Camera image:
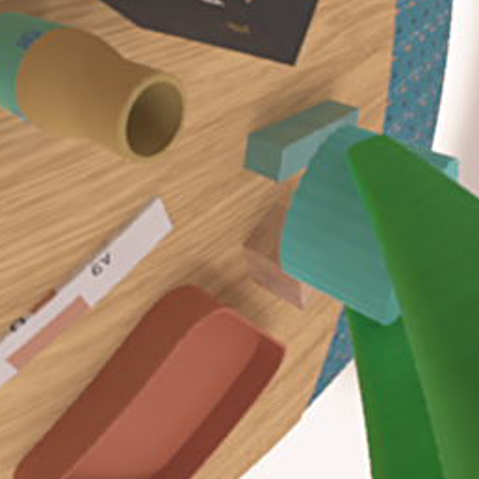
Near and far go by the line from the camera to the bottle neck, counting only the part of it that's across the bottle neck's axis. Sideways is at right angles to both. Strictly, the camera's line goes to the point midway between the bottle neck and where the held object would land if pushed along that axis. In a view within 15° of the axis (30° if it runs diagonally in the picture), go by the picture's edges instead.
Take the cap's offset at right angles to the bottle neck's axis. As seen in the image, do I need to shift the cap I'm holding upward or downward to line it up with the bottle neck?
upward

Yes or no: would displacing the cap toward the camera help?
No

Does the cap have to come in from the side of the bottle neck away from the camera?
No

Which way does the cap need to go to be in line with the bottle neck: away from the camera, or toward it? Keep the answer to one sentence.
It needs to go away from the camera.
